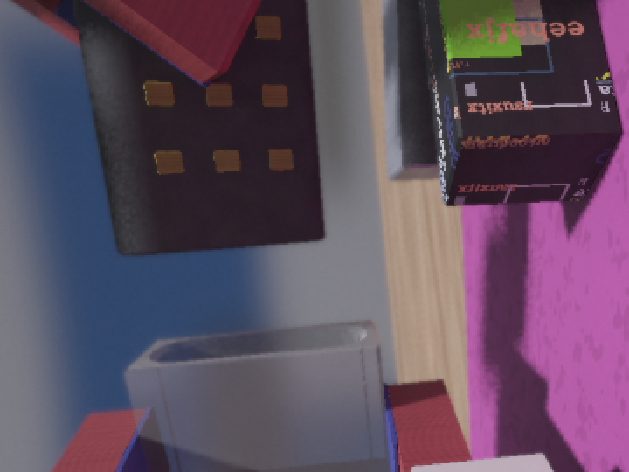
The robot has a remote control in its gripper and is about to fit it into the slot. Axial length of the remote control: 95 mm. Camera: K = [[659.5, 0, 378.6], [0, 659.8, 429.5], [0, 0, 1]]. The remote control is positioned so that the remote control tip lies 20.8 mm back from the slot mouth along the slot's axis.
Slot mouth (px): (259, 342)
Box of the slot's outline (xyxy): [154, 326, 360, 360]
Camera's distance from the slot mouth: 15.2 cm
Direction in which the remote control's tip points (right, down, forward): [0.06, 0.95, 0.32]
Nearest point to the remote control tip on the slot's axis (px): (244, 248)
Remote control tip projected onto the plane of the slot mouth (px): (241, 339)
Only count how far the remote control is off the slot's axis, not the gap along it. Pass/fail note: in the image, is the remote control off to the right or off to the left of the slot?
Off to the left
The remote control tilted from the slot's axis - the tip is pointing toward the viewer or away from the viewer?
Toward
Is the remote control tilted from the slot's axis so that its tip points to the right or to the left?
Left
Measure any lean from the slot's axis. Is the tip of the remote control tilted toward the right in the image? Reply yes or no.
no
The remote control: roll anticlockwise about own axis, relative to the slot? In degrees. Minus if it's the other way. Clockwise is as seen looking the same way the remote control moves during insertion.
23.6
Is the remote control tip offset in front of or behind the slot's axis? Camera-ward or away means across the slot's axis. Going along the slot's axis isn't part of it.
Behind
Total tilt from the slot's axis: 3.5°
